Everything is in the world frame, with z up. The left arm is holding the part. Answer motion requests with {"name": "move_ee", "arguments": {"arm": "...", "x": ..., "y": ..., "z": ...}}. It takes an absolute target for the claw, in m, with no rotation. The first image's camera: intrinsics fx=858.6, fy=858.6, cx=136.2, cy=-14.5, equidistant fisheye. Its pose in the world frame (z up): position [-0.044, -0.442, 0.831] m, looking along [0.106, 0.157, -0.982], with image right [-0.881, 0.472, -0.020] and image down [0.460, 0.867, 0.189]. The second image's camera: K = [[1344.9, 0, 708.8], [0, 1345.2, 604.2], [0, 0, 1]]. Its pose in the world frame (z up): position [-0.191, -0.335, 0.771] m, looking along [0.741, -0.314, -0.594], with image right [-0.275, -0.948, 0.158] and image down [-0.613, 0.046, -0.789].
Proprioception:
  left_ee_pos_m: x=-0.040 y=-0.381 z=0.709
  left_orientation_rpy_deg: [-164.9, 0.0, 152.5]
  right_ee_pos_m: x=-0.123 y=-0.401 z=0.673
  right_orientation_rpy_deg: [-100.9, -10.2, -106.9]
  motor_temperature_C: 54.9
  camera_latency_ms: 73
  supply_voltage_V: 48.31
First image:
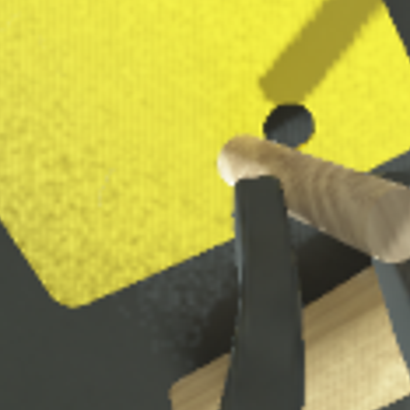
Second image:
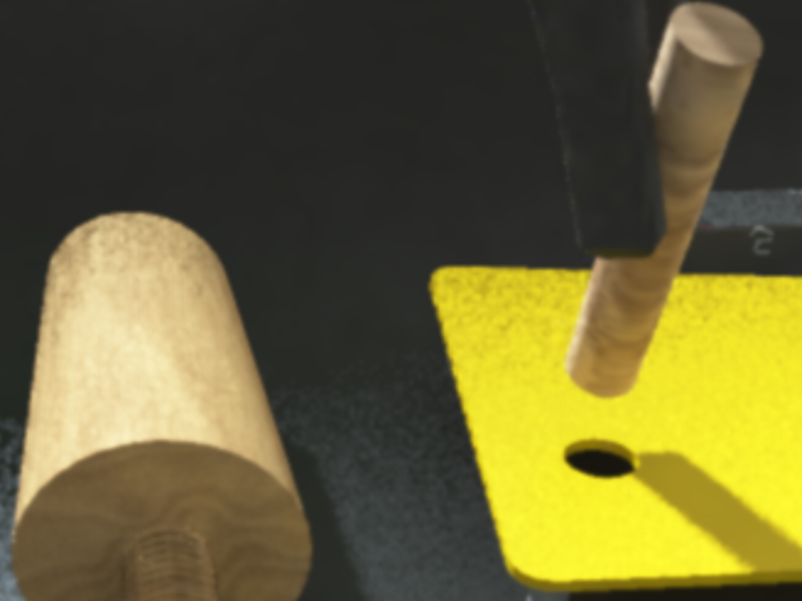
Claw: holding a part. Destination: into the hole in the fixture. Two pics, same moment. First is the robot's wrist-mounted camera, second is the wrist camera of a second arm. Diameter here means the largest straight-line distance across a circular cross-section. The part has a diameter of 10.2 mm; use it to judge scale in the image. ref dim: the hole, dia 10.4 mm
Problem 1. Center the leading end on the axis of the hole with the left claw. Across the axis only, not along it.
{"name": "move_ee", "arguments": {"arm": "left", "x": -0.050, "y": -0.380, "z": 0.709}}
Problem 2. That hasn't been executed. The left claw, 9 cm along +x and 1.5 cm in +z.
{"name": "move_ee", "arguments": {"arm": "left", "x": 0.050, "y": -0.381, "z": 0.724}}
